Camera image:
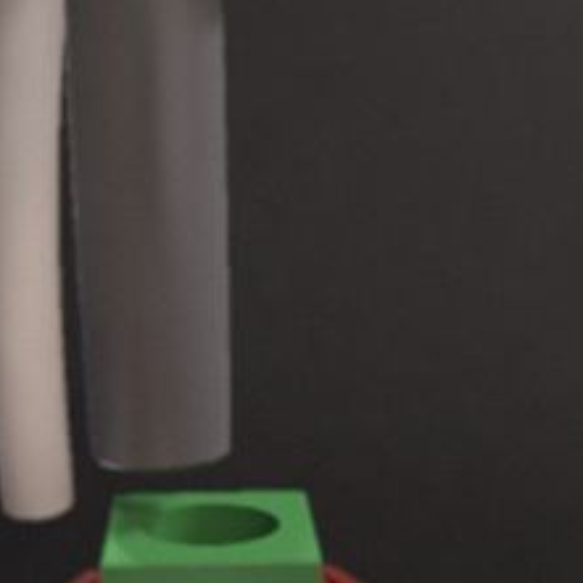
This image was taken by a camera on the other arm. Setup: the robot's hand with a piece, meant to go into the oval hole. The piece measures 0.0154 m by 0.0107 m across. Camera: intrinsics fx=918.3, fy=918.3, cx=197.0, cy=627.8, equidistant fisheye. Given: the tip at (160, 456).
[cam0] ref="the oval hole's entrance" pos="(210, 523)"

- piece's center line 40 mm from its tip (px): (145, 88)
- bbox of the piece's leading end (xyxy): [99, 442, 222, 471]
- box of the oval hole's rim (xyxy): [140, 503, 280, 545]
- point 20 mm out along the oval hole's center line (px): (206, 348)
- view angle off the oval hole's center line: 64.8°
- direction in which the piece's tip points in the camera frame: [0.03, 0.85, 0.53]
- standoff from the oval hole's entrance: 7.1 mm
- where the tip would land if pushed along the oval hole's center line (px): (163, 513)
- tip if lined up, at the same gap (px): (208, 464)
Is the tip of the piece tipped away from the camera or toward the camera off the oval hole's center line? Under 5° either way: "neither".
neither
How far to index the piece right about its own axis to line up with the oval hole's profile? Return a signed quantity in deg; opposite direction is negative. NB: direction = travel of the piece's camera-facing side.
-1.5
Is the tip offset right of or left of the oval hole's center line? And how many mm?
left, 5.2 mm
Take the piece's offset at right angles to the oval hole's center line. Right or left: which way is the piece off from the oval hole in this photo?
It's off to the left.
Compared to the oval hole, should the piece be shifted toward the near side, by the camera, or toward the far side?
Toward the near side, 3.2 mm.
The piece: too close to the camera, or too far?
Too far
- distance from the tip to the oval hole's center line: 6.1 mm
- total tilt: 0.0°
